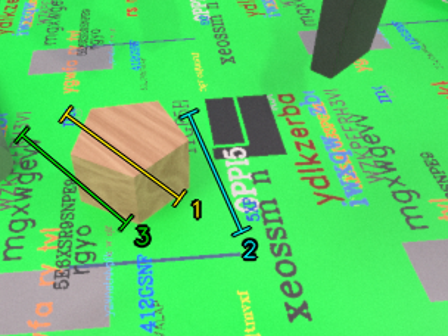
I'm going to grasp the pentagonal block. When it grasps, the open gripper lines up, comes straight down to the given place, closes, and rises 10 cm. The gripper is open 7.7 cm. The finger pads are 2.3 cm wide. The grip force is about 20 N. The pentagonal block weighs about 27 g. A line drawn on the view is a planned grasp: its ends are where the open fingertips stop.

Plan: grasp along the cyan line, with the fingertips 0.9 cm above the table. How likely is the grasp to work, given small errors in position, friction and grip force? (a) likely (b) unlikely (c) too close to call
b
